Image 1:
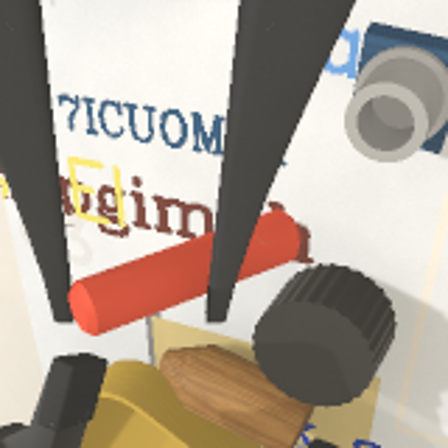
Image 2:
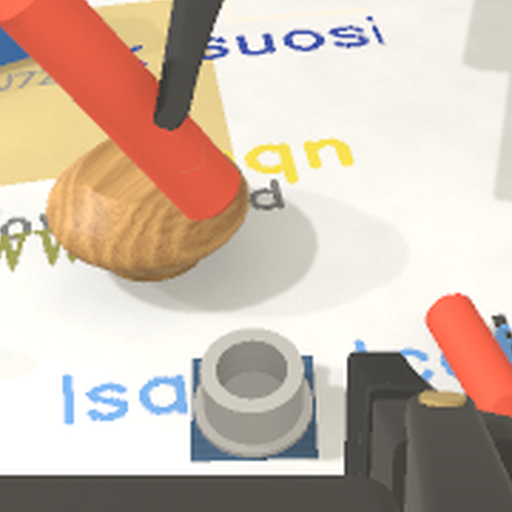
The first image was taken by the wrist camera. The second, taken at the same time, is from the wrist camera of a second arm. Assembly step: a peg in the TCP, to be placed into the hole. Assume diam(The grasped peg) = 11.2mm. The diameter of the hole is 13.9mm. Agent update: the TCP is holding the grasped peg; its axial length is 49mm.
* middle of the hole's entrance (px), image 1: (385, 124)
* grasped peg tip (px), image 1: (289, 233)
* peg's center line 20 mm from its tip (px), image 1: (208, 263)
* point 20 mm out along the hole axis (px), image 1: (354, 171)
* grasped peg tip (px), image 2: (217, 199)
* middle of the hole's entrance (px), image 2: (251, 369)
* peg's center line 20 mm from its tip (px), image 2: (142, 118)
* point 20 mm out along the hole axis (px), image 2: (248, 304)
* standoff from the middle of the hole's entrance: 46.6 mm
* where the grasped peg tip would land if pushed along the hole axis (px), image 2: (229, 367)
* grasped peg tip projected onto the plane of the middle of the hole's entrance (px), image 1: (368, 117)
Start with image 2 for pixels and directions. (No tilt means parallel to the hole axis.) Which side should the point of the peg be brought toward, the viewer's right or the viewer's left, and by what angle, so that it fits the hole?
The viewer's left, 31°
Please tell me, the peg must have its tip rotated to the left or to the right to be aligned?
To the left.
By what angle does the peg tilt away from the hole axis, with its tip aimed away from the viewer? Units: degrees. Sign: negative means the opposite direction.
-6
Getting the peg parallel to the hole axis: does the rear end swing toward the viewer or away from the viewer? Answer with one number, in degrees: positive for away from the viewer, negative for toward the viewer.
-6
